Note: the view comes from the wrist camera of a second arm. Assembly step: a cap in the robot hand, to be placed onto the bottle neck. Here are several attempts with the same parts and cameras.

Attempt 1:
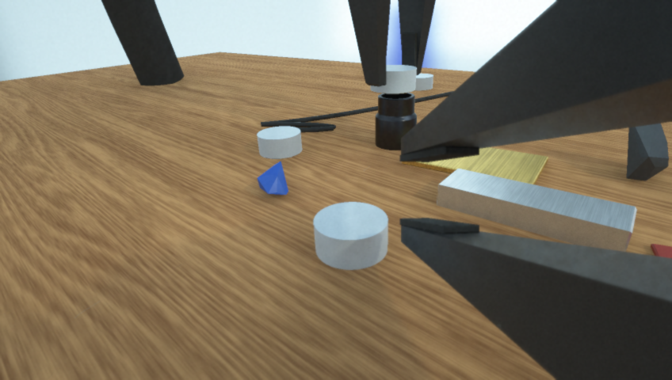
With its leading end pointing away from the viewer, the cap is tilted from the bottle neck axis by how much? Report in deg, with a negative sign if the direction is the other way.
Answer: -1
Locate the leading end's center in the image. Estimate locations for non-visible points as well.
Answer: (392, 89)
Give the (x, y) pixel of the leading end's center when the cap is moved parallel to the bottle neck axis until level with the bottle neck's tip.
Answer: (392, 95)

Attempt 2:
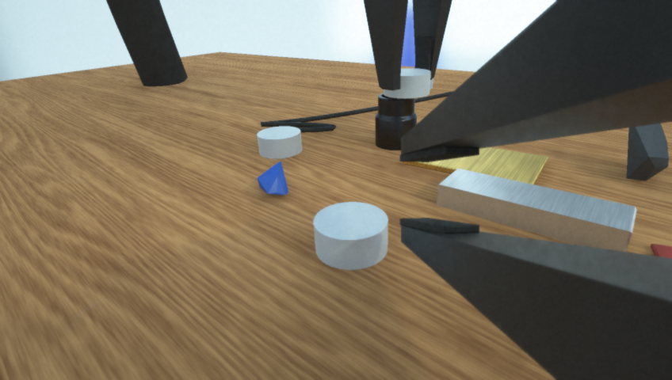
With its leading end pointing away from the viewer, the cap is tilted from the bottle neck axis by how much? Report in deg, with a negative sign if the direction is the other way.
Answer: 0
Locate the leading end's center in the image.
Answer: (406, 93)
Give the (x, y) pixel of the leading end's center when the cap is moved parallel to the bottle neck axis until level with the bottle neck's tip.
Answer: (406, 96)

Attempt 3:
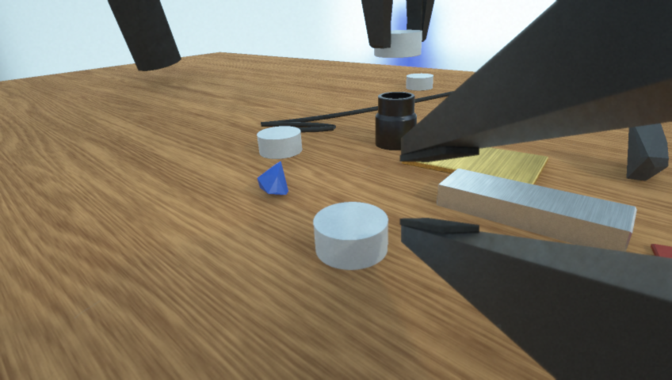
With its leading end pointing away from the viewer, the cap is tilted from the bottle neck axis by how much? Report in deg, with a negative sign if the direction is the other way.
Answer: 0
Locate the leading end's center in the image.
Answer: (397, 54)
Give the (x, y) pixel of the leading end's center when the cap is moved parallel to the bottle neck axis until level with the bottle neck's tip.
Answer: (396, 95)

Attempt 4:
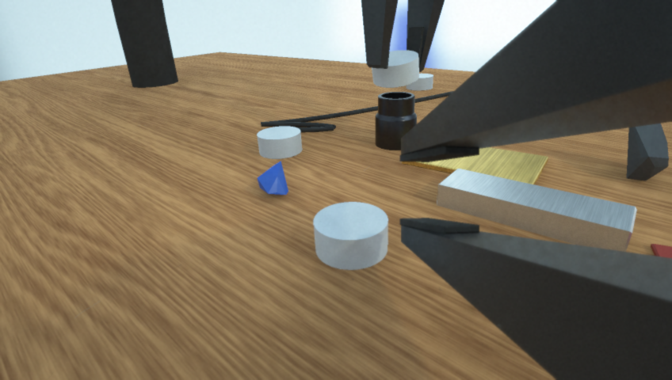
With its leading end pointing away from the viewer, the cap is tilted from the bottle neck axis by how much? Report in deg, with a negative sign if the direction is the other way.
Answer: 10
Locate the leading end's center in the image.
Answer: (396, 78)
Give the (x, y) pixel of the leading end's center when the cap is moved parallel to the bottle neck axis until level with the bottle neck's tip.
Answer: (395, 96)

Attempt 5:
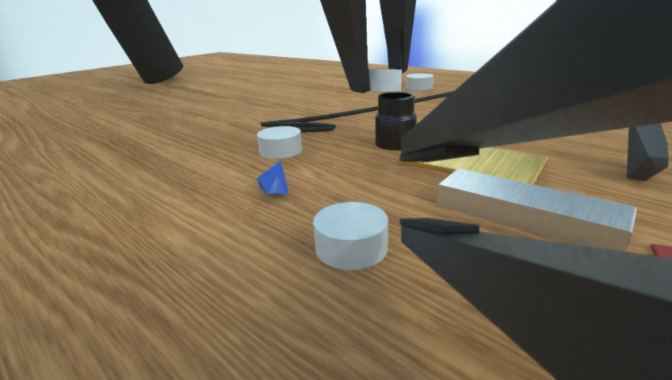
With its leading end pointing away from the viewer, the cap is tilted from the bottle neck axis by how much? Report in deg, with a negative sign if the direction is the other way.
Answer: -10
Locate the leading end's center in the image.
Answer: (378, 91)
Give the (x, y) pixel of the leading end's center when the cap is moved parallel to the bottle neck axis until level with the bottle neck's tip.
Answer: (378, 95)

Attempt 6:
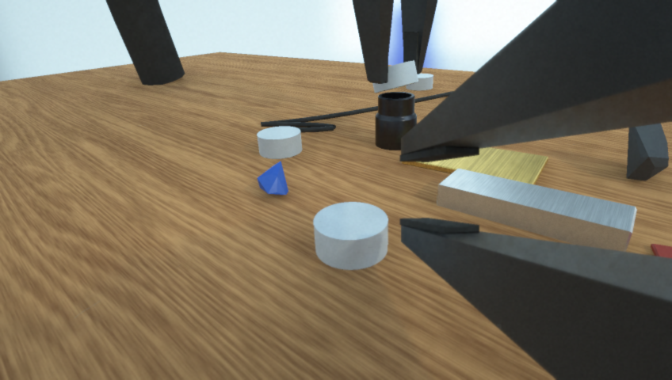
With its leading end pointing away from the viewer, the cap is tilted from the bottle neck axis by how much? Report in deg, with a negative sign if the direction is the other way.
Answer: -12
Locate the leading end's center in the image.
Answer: (396, 87)
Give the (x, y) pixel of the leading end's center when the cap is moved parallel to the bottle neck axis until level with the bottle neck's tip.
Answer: (396, 94)

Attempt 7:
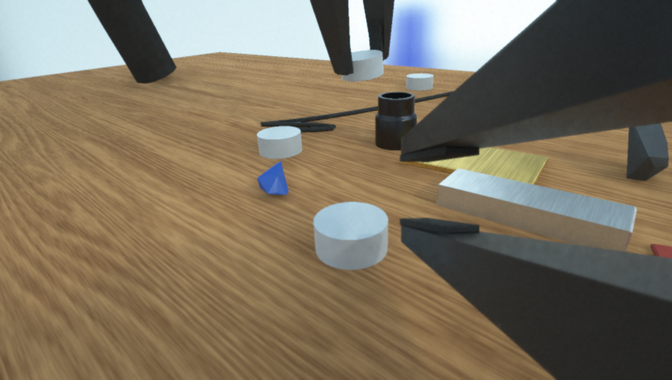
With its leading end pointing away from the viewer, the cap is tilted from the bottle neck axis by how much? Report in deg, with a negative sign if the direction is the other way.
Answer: 5
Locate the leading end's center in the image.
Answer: (362, 75)
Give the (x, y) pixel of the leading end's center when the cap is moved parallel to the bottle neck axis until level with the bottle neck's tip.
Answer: (362, 91)

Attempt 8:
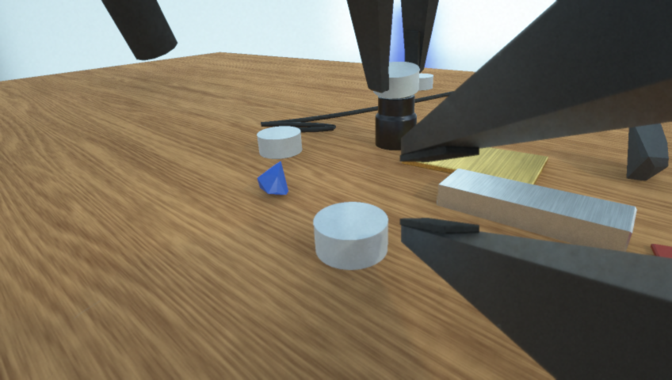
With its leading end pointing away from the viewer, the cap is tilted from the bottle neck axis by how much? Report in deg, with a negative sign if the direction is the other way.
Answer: 10
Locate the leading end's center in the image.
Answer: (395, 89)
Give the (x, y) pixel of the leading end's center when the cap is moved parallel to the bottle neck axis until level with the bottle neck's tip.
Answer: (395, 96)
